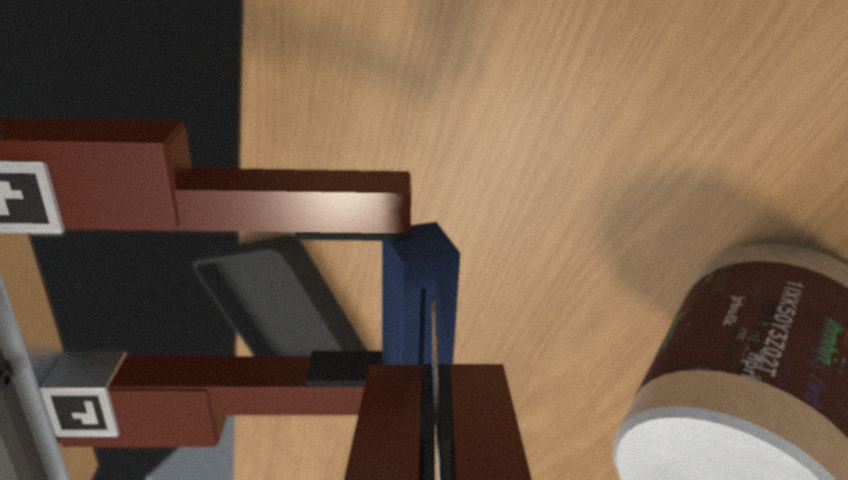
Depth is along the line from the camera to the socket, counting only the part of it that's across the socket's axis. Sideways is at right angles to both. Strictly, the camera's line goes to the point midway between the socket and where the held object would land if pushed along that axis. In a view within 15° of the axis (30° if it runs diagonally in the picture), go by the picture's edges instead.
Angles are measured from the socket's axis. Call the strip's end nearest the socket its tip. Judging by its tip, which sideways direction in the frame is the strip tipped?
Right
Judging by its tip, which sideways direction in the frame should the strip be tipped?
Left
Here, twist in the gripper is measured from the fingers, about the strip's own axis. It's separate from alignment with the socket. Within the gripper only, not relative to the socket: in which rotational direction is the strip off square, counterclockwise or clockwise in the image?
Counterclockwise
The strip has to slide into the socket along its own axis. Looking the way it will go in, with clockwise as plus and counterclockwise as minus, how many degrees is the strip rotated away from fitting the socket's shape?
-2°
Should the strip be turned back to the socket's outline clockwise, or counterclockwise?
clockwise
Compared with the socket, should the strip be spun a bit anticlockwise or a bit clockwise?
clockwise
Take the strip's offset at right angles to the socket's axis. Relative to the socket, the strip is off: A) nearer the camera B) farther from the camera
A
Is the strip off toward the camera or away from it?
toward
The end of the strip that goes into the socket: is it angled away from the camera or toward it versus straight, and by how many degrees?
Away from the camera, 23°
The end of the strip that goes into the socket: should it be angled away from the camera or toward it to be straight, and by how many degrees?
Toward the camera, 23°
